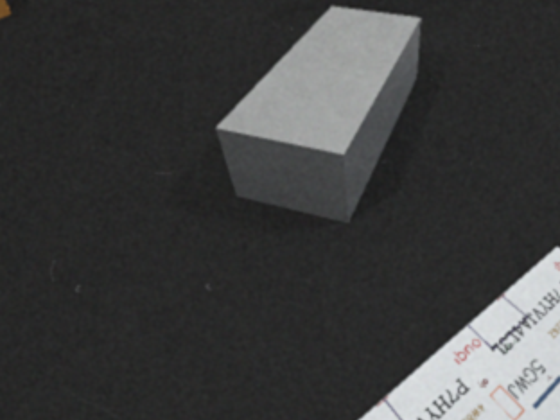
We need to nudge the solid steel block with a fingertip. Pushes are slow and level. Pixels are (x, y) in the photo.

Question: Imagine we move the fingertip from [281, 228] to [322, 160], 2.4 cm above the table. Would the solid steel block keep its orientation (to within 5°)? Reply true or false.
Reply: true
